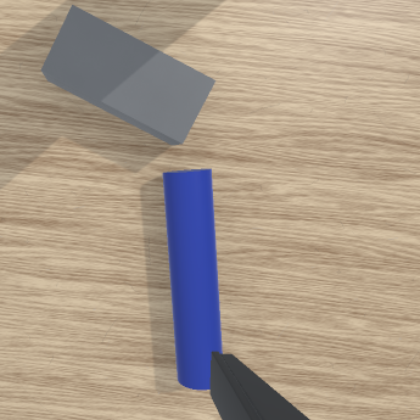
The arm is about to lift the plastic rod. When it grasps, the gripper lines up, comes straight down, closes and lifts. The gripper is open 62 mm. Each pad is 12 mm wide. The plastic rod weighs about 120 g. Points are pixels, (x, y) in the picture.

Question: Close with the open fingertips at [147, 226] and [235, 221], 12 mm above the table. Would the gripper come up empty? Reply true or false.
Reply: false
